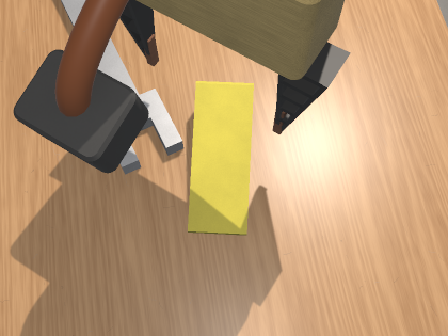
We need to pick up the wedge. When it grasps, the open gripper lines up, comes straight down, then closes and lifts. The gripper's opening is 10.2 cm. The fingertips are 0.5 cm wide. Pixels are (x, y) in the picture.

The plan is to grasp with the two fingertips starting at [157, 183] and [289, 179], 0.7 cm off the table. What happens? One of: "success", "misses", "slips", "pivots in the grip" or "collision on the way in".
success
